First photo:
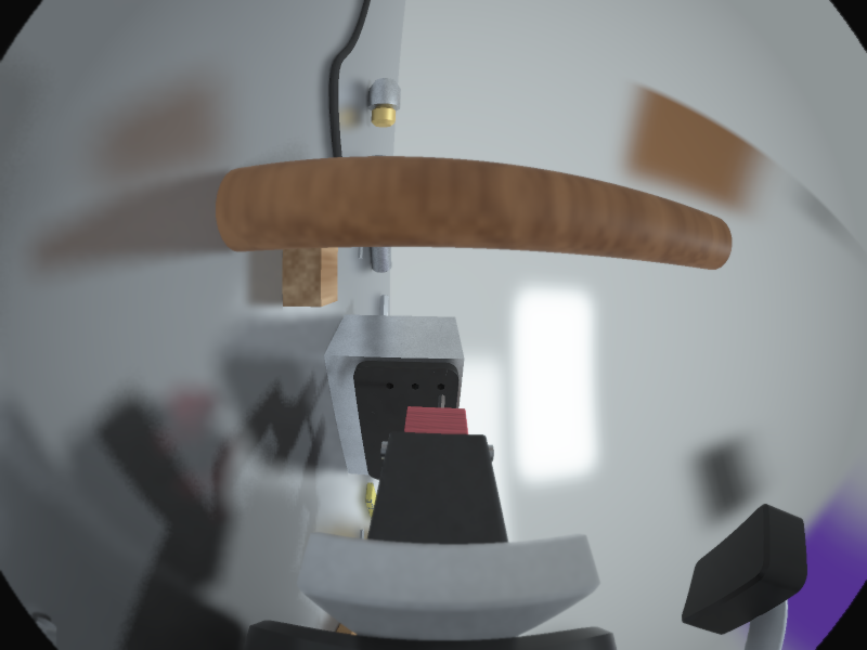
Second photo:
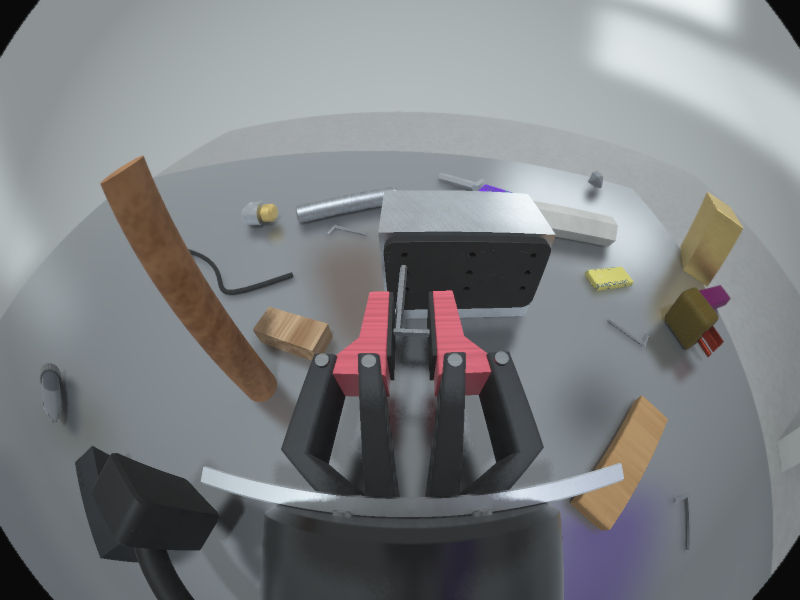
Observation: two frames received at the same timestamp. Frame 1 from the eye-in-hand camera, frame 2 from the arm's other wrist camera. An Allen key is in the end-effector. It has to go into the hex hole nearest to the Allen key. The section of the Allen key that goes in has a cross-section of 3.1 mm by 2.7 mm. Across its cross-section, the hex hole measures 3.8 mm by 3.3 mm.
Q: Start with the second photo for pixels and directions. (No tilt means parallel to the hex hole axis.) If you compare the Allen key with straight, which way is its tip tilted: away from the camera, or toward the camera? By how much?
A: Toward the camera, 6 degrees
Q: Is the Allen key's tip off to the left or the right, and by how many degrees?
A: The right, 3°
